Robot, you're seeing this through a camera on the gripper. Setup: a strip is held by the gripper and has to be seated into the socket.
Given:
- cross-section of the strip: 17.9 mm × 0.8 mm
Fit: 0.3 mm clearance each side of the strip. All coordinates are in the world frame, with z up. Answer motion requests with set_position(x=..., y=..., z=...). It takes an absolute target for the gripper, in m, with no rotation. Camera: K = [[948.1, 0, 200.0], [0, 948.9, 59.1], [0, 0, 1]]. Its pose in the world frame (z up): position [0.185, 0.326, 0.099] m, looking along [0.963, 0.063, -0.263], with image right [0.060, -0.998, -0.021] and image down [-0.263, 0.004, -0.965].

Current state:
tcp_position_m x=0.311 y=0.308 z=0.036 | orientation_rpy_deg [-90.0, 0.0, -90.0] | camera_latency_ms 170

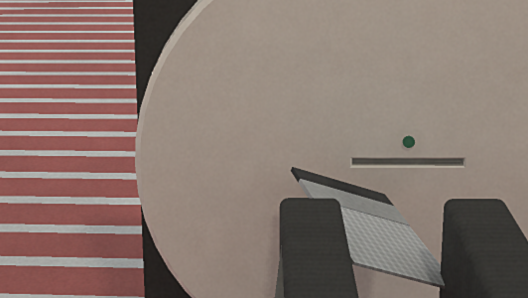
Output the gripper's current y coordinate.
0.308
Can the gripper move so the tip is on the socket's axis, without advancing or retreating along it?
set_position(x=0.311, y=0.296, z=0.038)
